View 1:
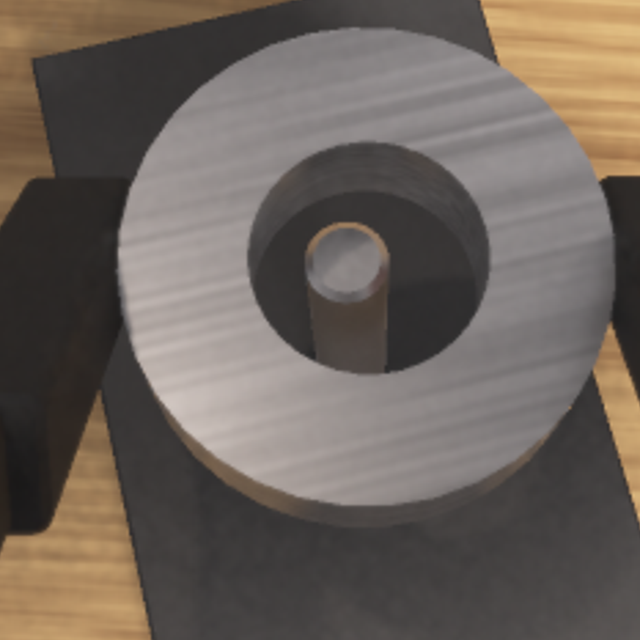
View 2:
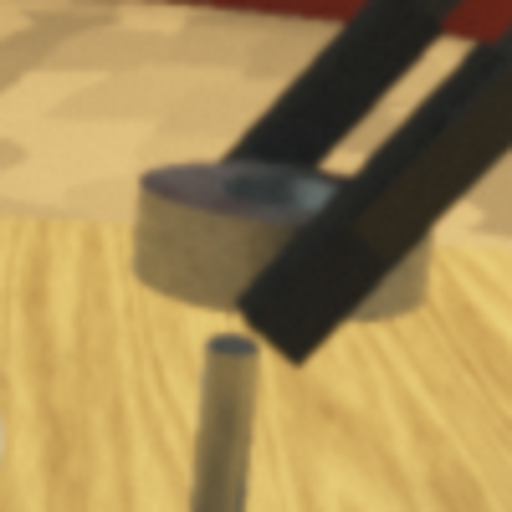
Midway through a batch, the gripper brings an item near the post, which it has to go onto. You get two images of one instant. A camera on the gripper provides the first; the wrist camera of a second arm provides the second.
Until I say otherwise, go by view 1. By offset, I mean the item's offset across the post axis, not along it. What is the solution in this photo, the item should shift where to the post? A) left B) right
A

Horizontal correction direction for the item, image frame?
left

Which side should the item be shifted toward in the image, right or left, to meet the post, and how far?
Left, 1.4 mm

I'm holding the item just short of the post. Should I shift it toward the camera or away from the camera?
I should shift it away from the camera.

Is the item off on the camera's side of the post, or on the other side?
the camera's side

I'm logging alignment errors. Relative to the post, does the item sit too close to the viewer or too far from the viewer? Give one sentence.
It sits too close to the viewer.
